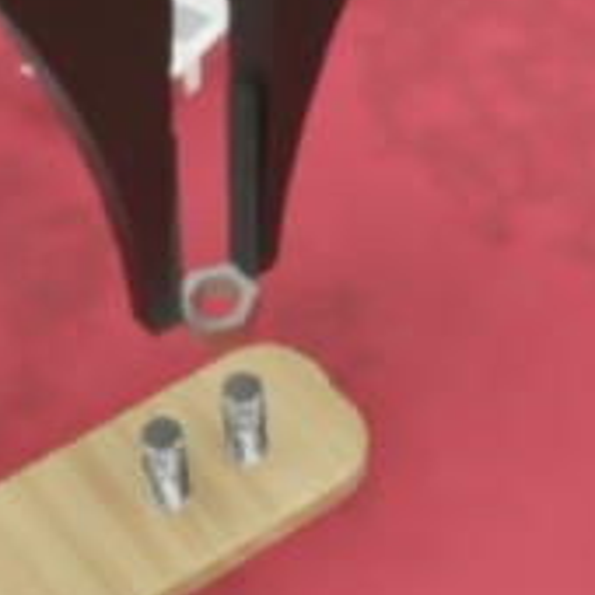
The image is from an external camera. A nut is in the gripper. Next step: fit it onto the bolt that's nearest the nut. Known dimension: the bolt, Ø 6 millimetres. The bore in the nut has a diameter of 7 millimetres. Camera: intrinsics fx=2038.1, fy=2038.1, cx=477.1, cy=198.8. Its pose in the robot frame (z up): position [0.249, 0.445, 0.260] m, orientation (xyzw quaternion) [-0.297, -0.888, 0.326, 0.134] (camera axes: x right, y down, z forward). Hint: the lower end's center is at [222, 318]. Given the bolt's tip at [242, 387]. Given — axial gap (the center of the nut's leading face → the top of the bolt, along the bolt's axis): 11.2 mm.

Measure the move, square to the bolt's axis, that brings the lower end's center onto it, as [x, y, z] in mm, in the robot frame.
[0.0, 3.9, 0.0]
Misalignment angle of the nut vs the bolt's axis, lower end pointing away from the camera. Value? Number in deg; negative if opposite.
5
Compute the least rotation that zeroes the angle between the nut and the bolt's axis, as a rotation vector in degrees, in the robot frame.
[1, -8, 0]
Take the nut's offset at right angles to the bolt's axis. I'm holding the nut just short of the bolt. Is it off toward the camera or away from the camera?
It's off away from the camera.
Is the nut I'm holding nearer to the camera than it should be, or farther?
It's farther than it should be.
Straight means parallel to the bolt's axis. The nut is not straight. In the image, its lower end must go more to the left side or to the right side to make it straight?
left
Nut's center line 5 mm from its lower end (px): [215, 298]
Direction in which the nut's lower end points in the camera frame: [0.06, 0.58, 0.81]
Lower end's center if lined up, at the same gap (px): [238, 337]
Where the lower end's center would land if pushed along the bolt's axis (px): [226, 368]
